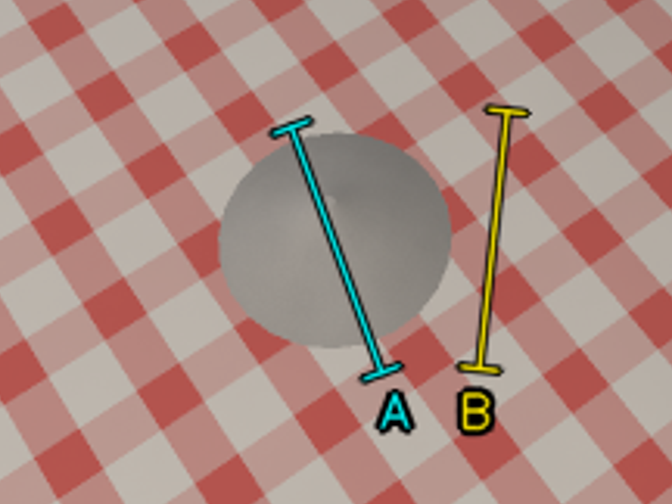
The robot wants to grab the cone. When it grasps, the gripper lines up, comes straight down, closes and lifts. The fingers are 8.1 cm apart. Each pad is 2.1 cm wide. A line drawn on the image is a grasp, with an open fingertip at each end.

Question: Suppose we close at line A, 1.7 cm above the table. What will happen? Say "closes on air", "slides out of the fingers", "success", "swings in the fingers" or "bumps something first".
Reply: slides out of the fingers
